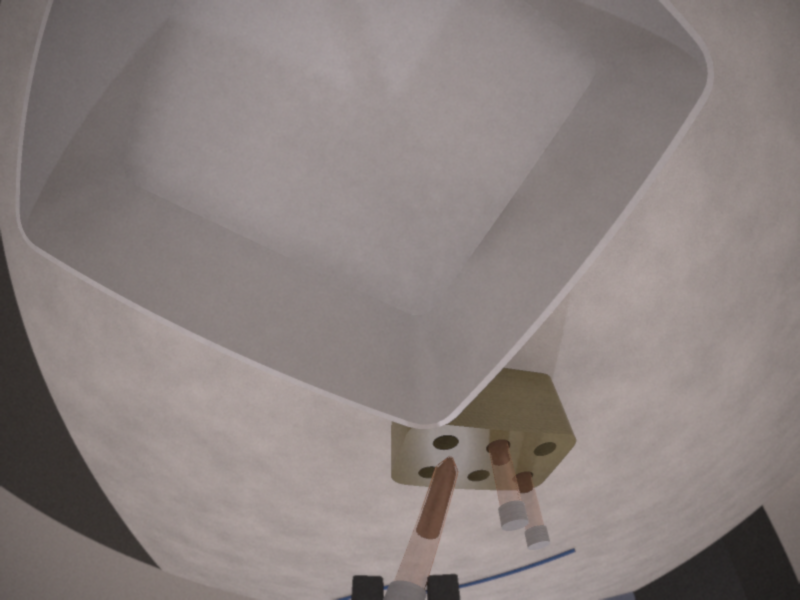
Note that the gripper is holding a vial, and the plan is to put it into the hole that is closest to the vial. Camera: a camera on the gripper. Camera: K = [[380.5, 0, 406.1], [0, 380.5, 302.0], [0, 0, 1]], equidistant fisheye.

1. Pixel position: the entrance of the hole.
(445, 442)

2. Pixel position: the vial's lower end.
(450, 457)

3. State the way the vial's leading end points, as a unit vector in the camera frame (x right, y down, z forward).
[0.27, -0.29, 0.92]

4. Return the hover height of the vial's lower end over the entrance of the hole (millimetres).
13.3 mm

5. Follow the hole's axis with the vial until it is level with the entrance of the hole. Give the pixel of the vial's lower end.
(447, 433)

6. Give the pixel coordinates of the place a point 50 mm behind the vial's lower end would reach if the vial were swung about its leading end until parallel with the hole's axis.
(462, 567)

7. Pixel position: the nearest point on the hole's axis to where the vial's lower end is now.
(448, 466)

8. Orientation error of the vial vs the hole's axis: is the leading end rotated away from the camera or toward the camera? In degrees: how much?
Away, 17°

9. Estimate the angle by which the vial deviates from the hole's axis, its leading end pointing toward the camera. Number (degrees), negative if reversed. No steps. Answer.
-17

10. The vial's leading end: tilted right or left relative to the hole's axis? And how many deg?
Right, 15°

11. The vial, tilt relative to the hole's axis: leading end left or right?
Right

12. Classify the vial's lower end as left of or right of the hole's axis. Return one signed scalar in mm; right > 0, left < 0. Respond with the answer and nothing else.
1.3

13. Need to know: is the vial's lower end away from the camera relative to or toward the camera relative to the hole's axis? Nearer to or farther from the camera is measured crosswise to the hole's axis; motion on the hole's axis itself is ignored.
Toward

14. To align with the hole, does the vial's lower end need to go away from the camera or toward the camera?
Away
